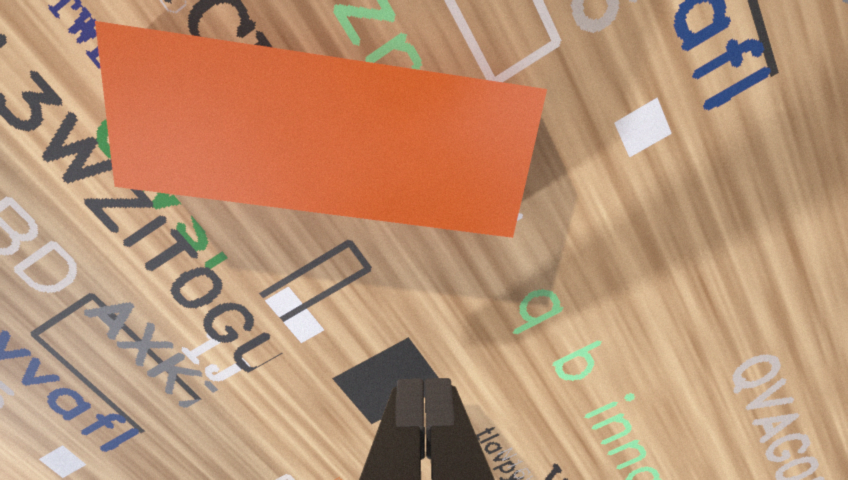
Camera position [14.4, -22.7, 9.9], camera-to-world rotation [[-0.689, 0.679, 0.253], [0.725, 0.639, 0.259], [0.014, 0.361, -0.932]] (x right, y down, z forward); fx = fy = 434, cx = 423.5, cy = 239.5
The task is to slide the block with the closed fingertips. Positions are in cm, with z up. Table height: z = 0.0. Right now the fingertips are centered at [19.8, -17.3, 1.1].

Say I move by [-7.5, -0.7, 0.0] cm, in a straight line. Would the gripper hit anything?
No

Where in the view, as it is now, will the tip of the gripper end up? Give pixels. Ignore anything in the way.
[651, 158]
